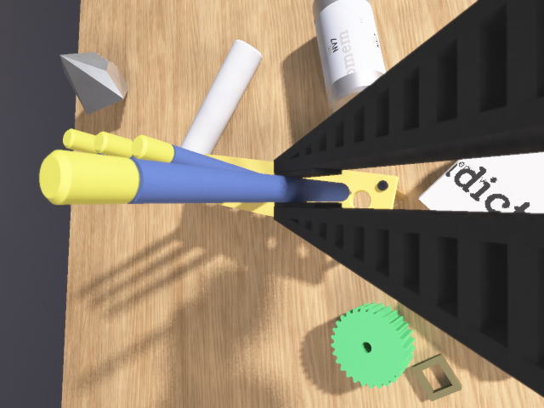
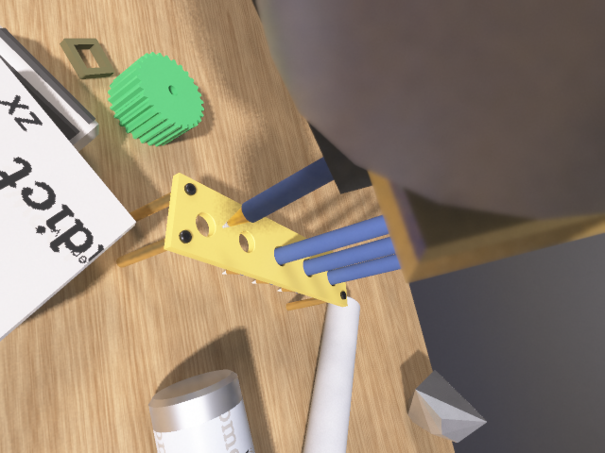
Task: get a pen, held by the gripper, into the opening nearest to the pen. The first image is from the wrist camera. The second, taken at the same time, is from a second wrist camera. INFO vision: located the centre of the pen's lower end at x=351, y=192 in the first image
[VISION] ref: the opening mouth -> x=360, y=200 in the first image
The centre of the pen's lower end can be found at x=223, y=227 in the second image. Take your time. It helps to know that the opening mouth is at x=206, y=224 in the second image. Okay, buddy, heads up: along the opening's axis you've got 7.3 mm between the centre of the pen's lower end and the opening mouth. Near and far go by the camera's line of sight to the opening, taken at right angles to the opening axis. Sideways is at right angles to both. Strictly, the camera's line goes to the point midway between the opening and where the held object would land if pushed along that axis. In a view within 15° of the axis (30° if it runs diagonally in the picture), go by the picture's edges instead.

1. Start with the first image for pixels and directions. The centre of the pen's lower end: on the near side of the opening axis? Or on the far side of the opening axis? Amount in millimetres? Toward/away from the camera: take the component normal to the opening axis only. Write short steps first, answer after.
The first image: leading end at x=351, y=192, opening at x=360, y=200
The second image: leading end at x=223, y=227, opening at x=206, y=224
Let g be the gap along the axis, d the offset away from the first image's camera, and s the offset downward in the first image
s ≈ -2.0 mm
In the first image it looks 5.2 mm out along the axis: 0.33 g + 0.94 d + 0.02 s = 5.2
In the second image it looks 5.6 mm out along the axis: 0.72 g + 0.47 d + 0.51 s = 5.6
Solving: g = 7.2 mm, d = 3.0 mm
Final answer: Far side, 3.0 mm
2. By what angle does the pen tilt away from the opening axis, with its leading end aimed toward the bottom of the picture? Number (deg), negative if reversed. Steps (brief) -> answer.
Leading end at x=351, y=192
50 mm back along its center line: x=305, y=190
If it were straight, that would be at x=305, y=174
The difference has a component of 14.8 px toward the bottom of the picture
At about 2.72 px/mm, that's 14.8 / 2.72 = 5.4 mm
Its rear end leans asin(5.4 / 50) = 6° that way, so its leading end points toward the top of the picture
Final answer: -6
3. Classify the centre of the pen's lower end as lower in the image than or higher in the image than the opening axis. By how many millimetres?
Higher, 2.0 mm
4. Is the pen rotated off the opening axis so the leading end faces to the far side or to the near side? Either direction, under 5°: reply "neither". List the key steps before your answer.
If it were straight, the pen would be seen about 21° from end-on
It's seen about 19° from end-on
Its rear end leans 21 - 19 = 2° to the near side, so its leading end points to the far side
Final answer: neither
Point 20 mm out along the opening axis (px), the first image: x=346, y=195
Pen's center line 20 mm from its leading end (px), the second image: x=259, y=206
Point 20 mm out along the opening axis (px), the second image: x=241, y=209
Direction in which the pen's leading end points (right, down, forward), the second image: [-0.79, 0.40, 0.47]
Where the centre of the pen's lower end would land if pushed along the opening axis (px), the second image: x=210, y=232
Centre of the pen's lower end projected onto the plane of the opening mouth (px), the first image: x=356, y=194
